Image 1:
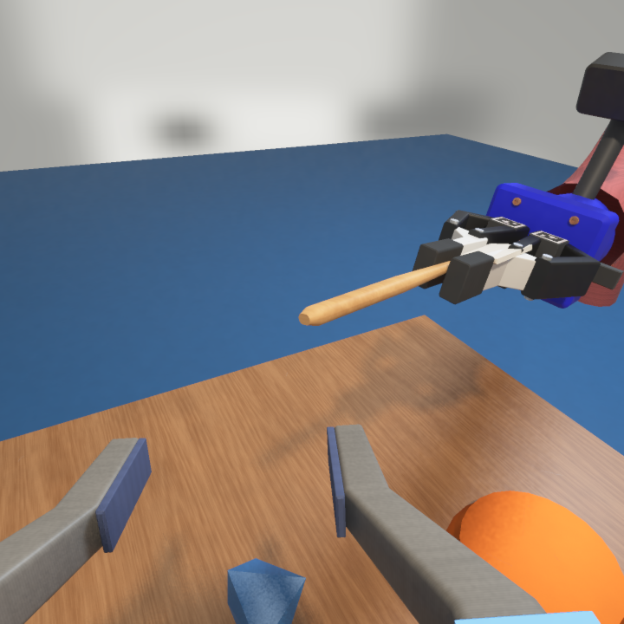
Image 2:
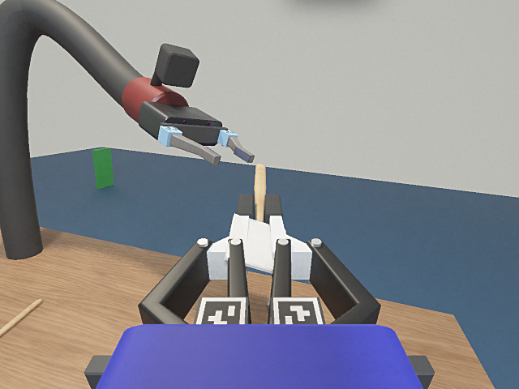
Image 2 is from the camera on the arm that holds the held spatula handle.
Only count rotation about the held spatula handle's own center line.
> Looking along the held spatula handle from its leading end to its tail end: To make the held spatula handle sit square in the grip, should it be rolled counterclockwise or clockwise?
Clockwise
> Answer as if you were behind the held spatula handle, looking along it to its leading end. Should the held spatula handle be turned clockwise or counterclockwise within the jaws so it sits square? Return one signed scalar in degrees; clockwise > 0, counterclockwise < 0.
-19
